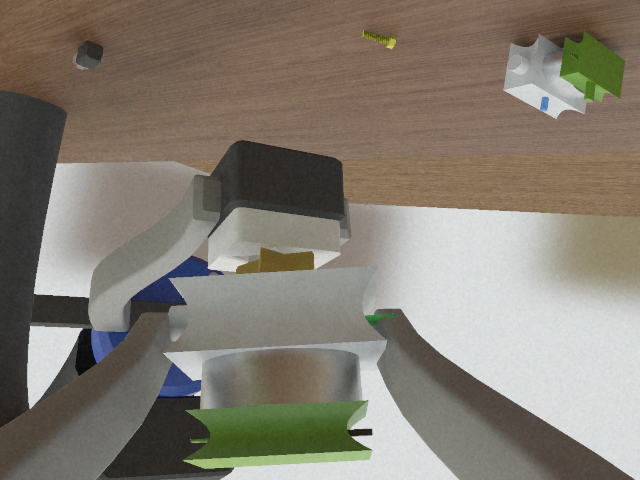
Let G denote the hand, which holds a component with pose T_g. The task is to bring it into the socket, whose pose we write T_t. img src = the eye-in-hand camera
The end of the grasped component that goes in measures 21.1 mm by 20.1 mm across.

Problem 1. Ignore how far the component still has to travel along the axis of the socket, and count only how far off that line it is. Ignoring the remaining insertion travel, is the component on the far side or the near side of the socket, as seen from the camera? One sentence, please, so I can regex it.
It is on the near side.
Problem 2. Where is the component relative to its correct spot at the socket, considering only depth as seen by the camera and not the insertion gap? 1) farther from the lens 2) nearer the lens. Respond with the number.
2
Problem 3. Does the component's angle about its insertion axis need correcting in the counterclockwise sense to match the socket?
No.
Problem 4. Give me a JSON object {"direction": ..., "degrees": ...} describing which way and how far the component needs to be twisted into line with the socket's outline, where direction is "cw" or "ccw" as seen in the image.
{"direction": "cw", "degrees": 28}
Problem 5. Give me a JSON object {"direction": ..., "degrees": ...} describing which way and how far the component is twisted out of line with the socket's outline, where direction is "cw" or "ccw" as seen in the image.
{"direction": "ccw", "degrees": 28}
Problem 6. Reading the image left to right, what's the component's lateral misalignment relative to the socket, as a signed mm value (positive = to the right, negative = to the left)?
+1.9 mm
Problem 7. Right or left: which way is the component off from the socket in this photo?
It's off to the right.
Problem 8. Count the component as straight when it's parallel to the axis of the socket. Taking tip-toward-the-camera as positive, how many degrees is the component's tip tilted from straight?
-9 degrees
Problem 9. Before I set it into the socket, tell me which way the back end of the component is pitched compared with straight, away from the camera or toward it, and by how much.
Toward the camera by 9°
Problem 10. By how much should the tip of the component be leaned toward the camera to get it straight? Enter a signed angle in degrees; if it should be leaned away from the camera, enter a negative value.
9°
